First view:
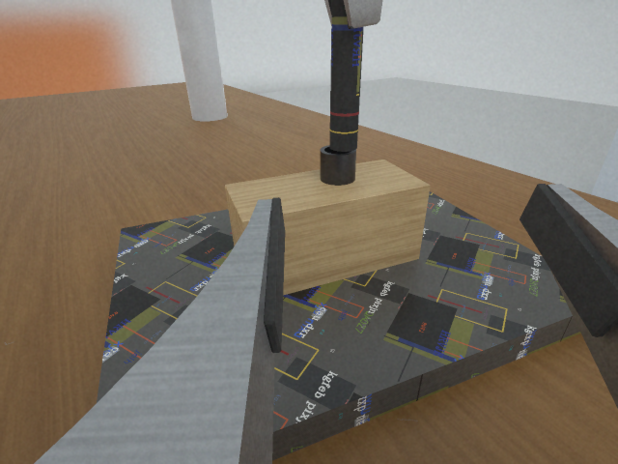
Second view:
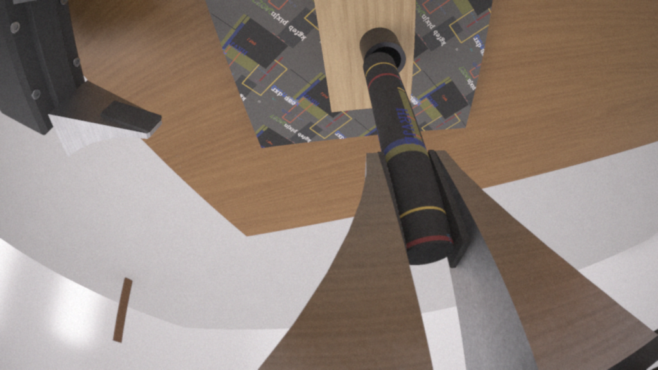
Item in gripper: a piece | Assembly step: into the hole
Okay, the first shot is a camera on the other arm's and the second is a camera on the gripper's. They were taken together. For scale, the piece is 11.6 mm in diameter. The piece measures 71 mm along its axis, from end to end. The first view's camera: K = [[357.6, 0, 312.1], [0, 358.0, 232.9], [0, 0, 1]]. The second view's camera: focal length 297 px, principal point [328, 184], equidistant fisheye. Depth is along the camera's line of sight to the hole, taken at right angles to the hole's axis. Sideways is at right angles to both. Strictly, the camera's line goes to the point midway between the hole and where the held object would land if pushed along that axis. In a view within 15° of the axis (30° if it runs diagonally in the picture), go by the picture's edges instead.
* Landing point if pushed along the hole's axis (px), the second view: [378, 63]

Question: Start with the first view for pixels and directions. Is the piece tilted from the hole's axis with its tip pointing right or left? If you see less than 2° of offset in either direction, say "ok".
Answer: ok

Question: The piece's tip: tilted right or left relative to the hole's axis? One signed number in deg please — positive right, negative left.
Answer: -0.7
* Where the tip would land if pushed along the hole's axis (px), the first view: [343, 150]
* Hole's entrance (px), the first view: [338, 149]
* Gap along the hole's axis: 2 mm
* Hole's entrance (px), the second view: [385, 60]
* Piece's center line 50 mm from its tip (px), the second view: [410, 176]
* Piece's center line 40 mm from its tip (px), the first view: [347, 39]
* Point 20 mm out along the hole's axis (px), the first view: [338, 100]
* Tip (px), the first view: [343, 147]
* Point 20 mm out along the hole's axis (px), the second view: [396, 92]
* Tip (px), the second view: [378, 66]

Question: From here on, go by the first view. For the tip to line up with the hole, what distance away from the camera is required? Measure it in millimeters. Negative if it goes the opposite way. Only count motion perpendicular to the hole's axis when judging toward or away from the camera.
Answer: 2

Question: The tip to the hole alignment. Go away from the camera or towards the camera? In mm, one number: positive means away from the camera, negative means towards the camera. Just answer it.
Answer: 2

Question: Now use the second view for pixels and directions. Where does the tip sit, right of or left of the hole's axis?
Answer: Left

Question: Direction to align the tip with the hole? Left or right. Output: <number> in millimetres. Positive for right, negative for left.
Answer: 3

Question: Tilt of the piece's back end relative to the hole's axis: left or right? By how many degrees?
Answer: Left, 0.3°
